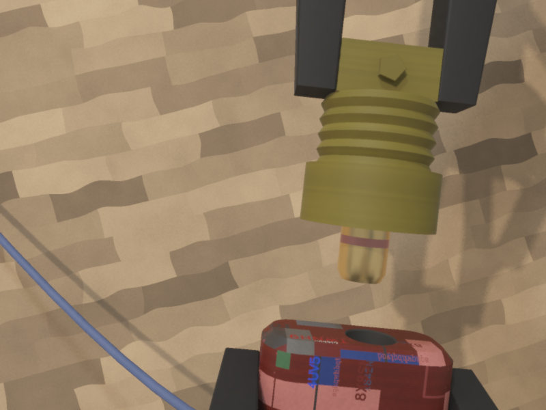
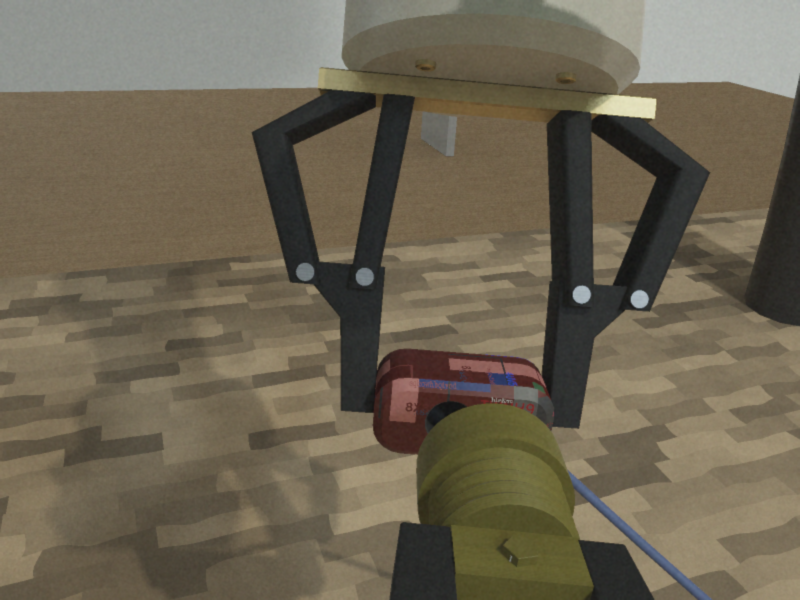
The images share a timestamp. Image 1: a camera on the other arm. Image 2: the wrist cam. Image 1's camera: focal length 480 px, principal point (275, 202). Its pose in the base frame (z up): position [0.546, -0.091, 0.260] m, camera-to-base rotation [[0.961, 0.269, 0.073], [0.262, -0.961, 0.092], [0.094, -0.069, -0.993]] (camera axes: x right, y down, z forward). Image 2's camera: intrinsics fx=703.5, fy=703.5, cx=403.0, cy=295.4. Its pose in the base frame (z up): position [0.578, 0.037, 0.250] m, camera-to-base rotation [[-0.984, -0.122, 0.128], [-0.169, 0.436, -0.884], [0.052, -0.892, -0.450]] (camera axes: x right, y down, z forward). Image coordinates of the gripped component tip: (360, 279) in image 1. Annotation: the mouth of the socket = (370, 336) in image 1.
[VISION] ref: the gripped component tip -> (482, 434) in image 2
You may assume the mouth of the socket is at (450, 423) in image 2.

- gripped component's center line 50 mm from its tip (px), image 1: (384, 60)
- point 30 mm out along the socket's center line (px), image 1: (384, 213)
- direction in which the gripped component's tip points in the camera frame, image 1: [-0.11, 0.99, 0.02]
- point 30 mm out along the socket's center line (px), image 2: (459, 499)
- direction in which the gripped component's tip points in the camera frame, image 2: [0.00, -0.36, 0.93]
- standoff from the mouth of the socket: 14.6 mm
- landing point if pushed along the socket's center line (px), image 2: (475, 402)
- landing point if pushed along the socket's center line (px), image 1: (353, 342)
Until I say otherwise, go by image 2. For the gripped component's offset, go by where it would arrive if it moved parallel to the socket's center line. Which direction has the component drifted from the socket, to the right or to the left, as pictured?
It has drifted to the right.
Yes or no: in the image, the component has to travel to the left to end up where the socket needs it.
Yes
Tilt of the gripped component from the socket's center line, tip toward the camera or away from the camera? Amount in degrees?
0°
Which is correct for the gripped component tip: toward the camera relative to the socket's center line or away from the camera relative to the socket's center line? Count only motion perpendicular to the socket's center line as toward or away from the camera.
toward
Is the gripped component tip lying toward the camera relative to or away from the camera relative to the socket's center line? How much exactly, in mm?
toward, 4.8 mm
